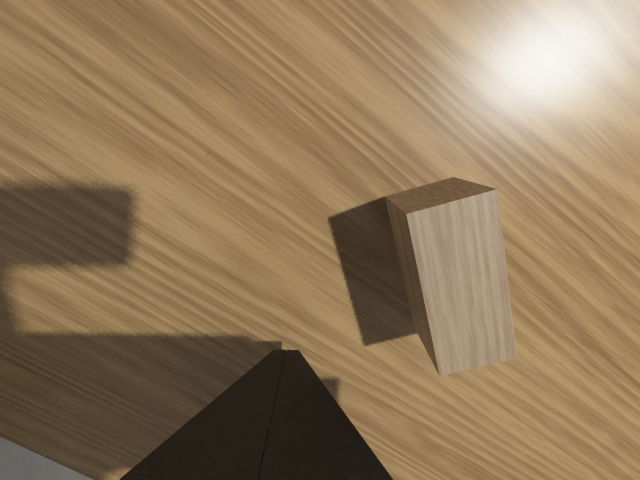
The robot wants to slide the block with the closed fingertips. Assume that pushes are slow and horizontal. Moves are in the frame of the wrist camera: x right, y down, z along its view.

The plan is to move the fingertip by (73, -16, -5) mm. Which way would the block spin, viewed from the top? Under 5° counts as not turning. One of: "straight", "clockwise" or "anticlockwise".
anticlockwise

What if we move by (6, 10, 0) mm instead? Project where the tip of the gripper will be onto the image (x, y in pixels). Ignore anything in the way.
(303, 382)

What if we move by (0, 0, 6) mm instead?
(288, 350)

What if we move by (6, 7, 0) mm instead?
(302, 375)

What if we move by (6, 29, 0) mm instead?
(303, 434)
